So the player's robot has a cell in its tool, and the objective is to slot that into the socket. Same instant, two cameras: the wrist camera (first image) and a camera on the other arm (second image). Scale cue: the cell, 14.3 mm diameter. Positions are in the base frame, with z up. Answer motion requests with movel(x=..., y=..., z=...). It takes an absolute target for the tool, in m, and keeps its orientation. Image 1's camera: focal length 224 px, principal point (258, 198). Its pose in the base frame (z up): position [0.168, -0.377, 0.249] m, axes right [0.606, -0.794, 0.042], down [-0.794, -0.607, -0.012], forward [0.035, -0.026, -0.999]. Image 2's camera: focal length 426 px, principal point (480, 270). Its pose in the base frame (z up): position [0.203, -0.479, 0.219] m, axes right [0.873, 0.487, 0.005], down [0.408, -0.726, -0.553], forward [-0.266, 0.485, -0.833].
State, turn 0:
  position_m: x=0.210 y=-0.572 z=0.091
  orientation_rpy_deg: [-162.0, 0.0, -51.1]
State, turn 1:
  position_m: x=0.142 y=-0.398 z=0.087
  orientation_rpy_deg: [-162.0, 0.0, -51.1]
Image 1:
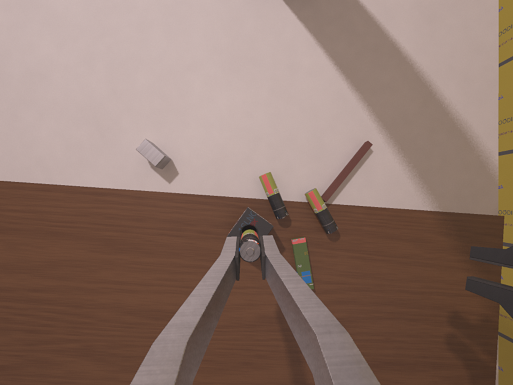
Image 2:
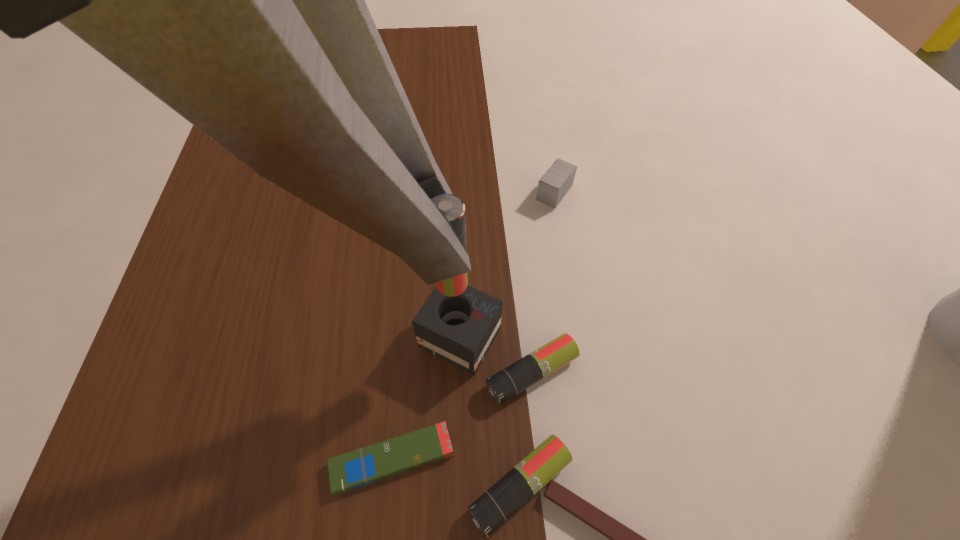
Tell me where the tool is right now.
x=0.142 y=-0.398 z=0.087
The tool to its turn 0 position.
movel(x=0.210, y=-0.572, z=0.091)
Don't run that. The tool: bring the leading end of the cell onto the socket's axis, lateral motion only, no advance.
movel(x=0.142, y=-0.398, z=0.087)
